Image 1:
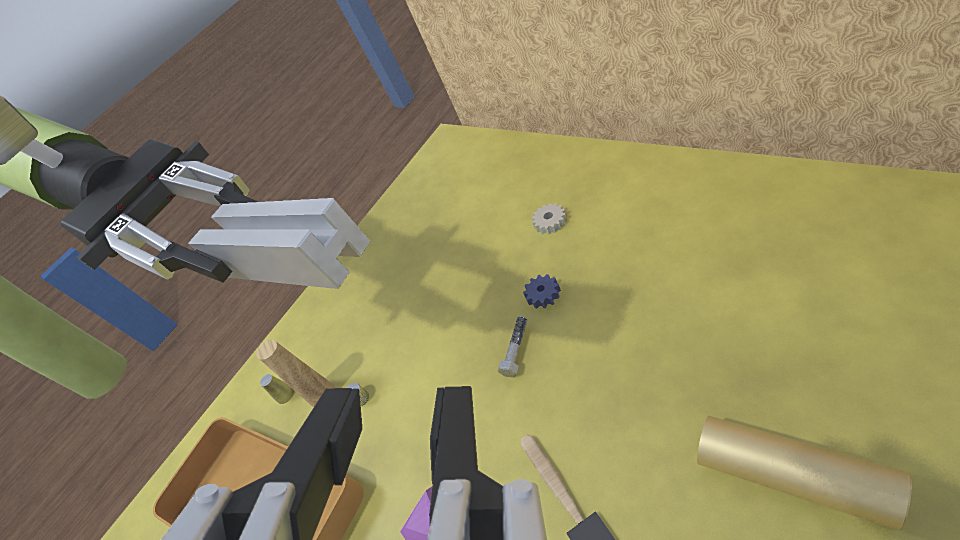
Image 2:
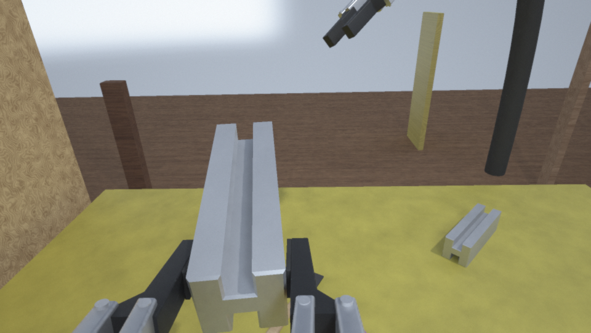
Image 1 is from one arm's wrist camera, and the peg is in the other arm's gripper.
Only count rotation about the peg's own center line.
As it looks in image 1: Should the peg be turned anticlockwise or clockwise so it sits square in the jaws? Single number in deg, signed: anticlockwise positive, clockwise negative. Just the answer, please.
0
